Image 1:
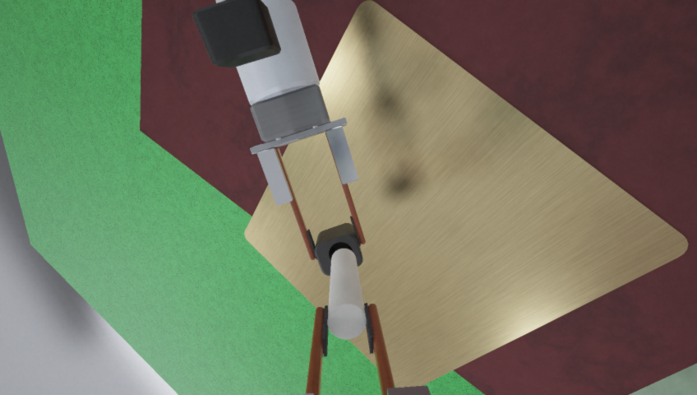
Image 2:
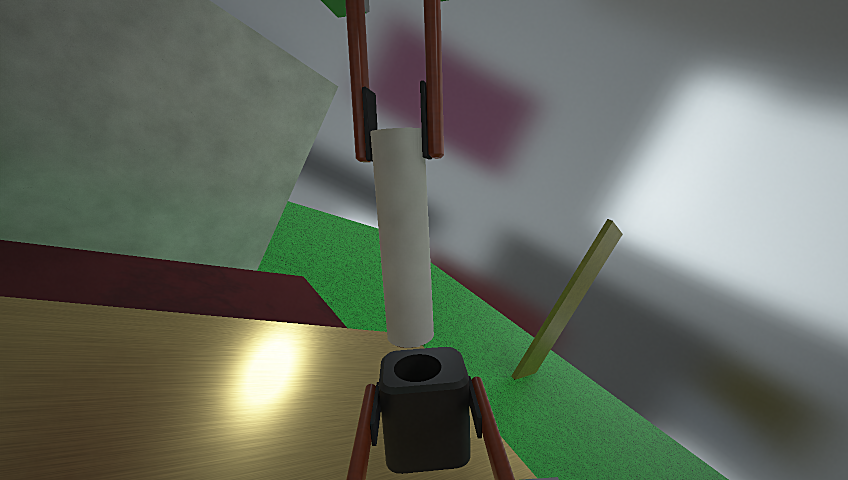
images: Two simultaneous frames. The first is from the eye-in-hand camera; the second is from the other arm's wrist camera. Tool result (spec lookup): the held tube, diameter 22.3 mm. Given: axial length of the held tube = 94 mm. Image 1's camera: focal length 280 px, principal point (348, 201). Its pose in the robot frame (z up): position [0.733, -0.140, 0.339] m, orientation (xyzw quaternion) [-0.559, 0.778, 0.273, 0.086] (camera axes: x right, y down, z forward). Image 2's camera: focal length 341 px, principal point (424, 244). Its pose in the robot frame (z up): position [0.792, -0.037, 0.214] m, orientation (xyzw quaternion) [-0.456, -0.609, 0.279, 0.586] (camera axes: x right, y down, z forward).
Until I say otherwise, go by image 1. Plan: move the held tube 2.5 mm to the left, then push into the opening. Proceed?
Yes. It's already straight, so go ahead.
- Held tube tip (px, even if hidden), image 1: (343, 259)
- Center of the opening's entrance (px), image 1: (340, 253)
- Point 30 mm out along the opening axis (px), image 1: (341, 266)
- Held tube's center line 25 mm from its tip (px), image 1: (344, 271)
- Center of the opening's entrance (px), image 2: (417, 367)
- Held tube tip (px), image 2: (410, 337)
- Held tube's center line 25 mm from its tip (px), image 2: (407, 287)
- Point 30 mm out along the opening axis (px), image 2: (414, 310)
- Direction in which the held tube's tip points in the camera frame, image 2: [0.05, 0.97, 0.23]
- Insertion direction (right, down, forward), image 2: [0.05, 0.97, 0.23]
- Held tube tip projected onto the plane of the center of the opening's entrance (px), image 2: (412, 366)
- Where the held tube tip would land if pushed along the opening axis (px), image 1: (343, 253)

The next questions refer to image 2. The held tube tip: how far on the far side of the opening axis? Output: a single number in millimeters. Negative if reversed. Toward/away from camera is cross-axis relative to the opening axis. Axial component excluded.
0.7
